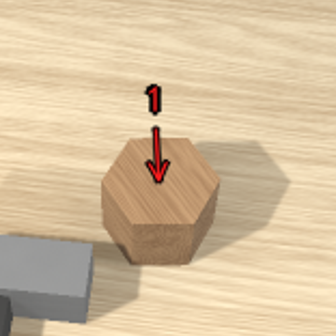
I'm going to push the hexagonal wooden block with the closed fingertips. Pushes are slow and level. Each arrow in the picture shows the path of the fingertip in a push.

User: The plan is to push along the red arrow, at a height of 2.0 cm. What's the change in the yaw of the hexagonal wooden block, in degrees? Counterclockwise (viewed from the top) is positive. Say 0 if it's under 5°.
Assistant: 0

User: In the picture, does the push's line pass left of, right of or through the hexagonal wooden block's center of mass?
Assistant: Through it

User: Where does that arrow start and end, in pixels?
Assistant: From (155, 129) to (158, 180)
